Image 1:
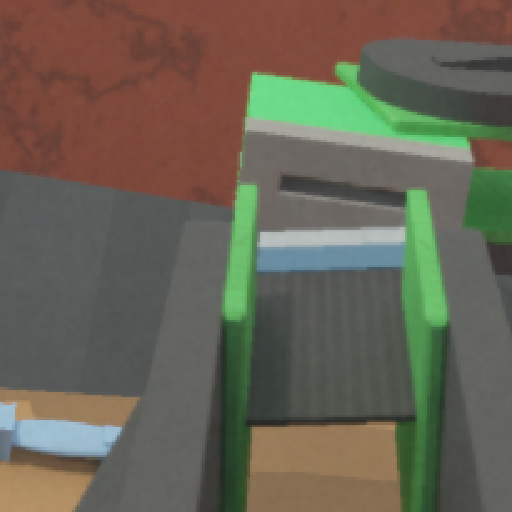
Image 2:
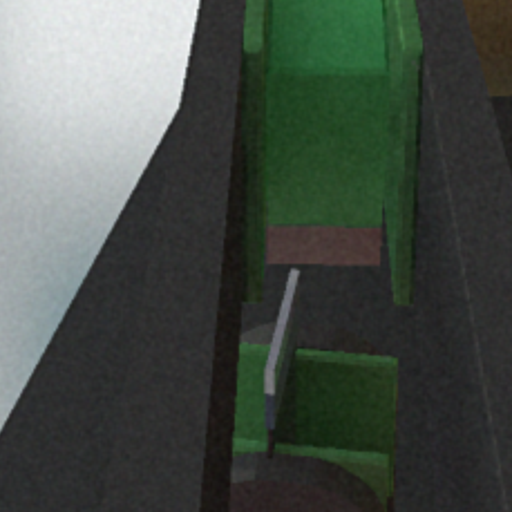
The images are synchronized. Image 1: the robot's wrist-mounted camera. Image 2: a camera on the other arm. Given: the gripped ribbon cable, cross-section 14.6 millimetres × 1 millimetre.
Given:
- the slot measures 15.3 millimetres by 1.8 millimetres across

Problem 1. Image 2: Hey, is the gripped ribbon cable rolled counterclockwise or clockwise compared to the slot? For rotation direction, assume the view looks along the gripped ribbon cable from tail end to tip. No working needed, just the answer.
counterclockwise
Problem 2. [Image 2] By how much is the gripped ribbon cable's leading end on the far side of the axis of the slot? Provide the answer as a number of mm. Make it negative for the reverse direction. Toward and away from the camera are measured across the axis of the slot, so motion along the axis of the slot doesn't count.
2.4
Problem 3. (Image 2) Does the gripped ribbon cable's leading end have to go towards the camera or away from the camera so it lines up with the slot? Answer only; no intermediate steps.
towards
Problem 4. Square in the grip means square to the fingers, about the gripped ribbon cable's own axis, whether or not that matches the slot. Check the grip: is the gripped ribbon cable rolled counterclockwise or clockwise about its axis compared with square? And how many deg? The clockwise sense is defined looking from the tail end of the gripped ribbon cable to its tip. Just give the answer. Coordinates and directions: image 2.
counterclockwise, 3.7°
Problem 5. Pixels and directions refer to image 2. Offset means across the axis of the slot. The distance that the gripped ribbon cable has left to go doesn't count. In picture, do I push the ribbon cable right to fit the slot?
Yes
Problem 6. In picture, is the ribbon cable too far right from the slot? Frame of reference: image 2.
No
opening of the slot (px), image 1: [352, 193]
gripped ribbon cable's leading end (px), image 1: [339, 234]
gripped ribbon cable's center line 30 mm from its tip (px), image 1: [346, 369]
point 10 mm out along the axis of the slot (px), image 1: [354, 225]
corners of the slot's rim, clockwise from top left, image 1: [281, 175], [425, 196], [422, 211], [279, 191]
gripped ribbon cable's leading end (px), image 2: [282, 318]
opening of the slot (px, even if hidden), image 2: [322, 173]
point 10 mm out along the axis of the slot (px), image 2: [320, 242]
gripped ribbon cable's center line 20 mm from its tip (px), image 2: [282, 430]
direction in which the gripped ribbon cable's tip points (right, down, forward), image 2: [0.00, -0.80, -0.59]
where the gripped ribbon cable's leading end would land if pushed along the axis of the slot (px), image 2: [283, 156]
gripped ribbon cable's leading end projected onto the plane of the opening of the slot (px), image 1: [335, 155]
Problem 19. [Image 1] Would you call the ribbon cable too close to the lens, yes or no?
Yes
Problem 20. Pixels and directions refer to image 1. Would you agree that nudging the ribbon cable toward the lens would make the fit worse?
Yes
